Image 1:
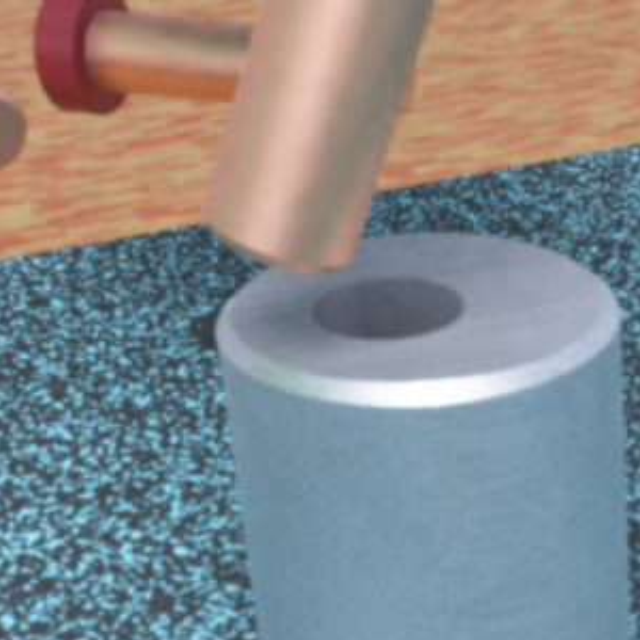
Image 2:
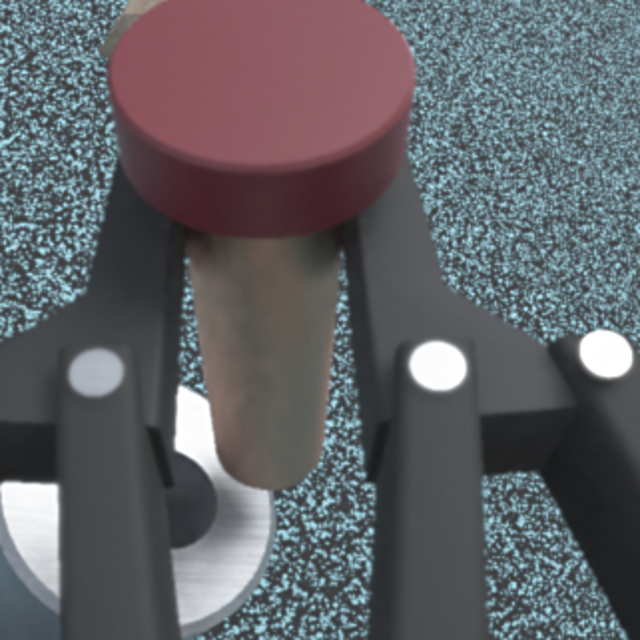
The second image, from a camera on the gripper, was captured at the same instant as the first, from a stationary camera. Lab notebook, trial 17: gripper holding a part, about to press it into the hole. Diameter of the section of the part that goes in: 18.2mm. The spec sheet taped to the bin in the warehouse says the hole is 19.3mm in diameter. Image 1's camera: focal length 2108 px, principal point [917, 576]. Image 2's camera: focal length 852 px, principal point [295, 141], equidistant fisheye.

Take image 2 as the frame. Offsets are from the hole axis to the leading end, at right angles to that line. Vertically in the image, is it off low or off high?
High
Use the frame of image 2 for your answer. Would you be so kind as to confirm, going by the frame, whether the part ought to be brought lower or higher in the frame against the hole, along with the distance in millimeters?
Lower, 7 mm
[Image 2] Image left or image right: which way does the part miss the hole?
Image right
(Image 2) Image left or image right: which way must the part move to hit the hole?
Image left
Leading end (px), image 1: [274, 248]
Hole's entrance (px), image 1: [388, 308]
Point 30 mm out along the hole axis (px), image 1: [367, 80]
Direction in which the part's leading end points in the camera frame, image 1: [-0.38, 0.86, 0.34]
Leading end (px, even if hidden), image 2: [269, 446]
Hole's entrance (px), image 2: [163, 496]
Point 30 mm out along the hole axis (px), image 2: [219, 425]
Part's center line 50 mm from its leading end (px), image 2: [264, 263]
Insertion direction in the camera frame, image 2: [-0.39, 0.67, 0.63]
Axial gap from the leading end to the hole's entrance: 13 mm
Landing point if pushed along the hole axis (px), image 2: [242, 474]
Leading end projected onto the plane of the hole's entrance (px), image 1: [286, 346]
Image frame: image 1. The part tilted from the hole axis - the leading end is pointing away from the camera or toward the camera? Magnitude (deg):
Toward, 4°
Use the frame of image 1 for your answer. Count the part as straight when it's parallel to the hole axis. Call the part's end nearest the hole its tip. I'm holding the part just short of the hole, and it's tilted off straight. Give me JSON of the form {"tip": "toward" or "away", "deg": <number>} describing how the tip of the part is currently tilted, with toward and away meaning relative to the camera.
{"tip": "toward", "deg": 4}
